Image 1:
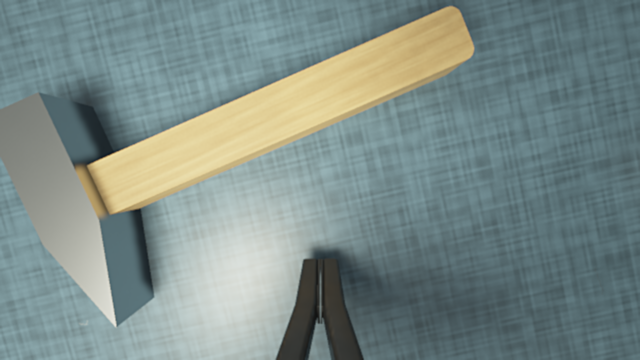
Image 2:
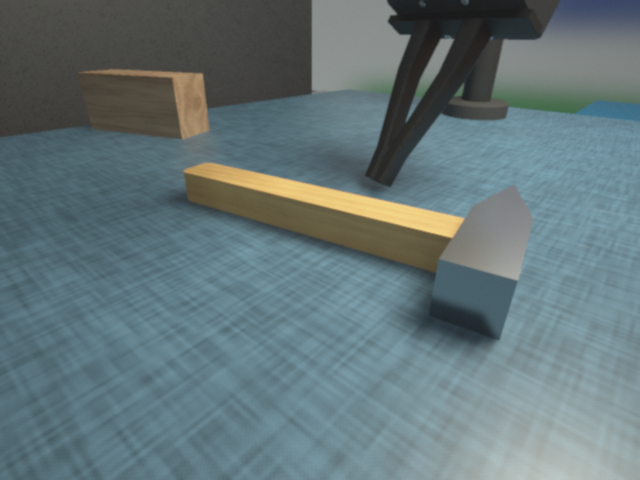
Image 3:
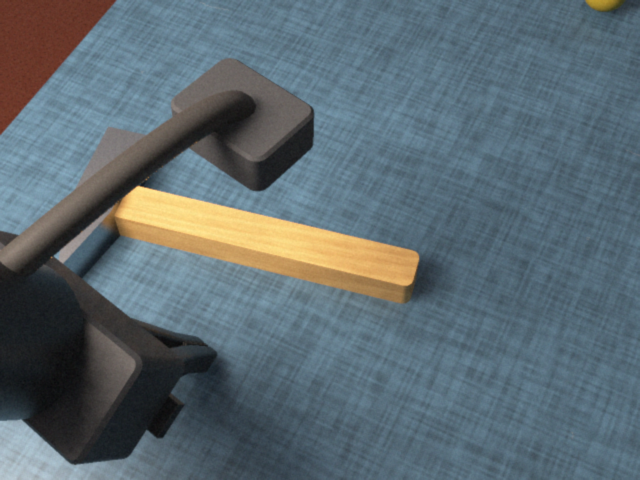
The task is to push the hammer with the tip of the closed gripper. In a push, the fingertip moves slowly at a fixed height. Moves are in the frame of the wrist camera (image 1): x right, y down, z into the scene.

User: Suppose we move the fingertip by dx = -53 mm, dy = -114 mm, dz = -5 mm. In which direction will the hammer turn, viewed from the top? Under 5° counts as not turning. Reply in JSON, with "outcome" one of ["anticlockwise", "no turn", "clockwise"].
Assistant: {"outcome": "anticlockwise"}
